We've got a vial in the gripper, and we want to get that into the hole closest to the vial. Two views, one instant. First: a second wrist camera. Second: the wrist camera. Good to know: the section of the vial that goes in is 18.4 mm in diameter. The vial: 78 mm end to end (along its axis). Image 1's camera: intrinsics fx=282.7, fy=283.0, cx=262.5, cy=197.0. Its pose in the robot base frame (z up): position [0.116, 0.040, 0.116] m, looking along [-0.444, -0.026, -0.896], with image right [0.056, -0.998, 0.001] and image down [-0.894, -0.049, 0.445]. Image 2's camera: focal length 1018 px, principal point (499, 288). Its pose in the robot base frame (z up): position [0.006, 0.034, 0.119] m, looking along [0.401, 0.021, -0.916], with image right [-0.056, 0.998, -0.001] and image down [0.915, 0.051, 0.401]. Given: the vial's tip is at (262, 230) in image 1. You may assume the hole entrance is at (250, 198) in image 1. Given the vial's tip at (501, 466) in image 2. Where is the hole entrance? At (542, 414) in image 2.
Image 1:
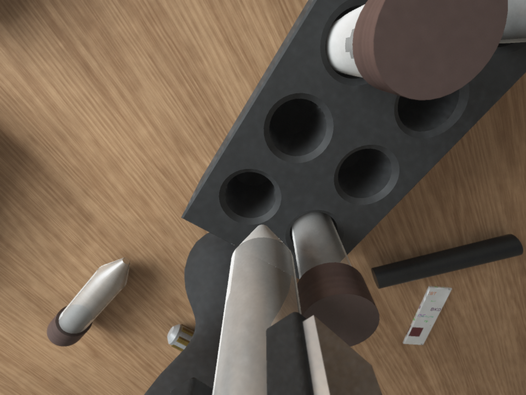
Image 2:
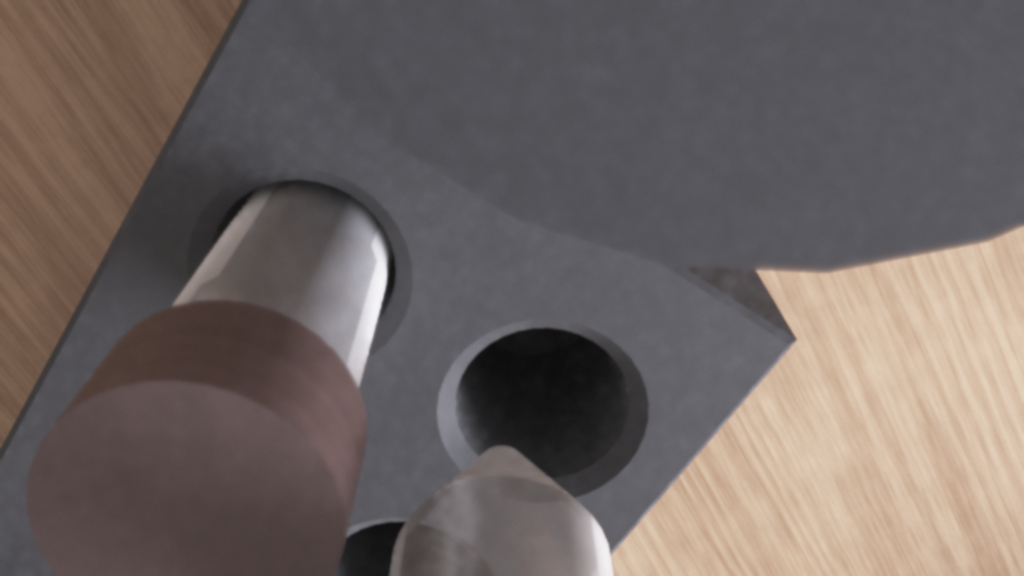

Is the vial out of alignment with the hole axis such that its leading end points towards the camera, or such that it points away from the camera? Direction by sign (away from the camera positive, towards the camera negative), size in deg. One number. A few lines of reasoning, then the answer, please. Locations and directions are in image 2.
If it were straight, the vial would be seen about 34° from end-on
It's seen about 31° from end-on
Its back end leans 34 - 31 = 3° towards the camera, so its leading end points away from the camera
Answer: 3

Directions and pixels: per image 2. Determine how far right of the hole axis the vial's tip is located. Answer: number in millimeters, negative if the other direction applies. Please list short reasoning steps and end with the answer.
Leading end at (501, 466), hole at (542, 414)
Gap along the axis ≈ 16.6 mm
Pushed straight in, it lands at (501, 384)
Its miss has a component of 40.1 px left
Scale that way ≈ 8.72 px/mm
Offset = 40.1 / 8.72 = 4.6 mm
Answer: -4.6

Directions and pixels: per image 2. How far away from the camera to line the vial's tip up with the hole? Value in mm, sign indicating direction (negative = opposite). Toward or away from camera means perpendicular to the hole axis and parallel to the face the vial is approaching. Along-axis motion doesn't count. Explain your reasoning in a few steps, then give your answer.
Image 2: leading end at (501, 466), hole at (542, 414)
Image 1: leading end at (262, 230), hole at (250, 198)
Let g be the gap along the axis, d the offset away from image 2's camera, and s the offset to the right in image 2
s ≈ -4.6 mm
In image 2 it looks 4.7 mm out along the axis: 0.51 g + 0.86 d + 0.03 s = 4.7
In image 1 it looks 10.6 mm out along the axis: 0.45 g - 0.88 d + 0.13 s = 10.6
Solving: g = 16.6 mm, d = -4.2 mm
Answer: 4.2
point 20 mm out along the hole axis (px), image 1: (247, 225)
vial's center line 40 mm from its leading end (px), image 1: (262, 334)
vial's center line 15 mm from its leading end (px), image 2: (501, 559)
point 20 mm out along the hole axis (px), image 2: (550, 520)
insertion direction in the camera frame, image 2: [0.00, -0.40, 0.92]
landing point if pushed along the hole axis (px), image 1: (262, 207)
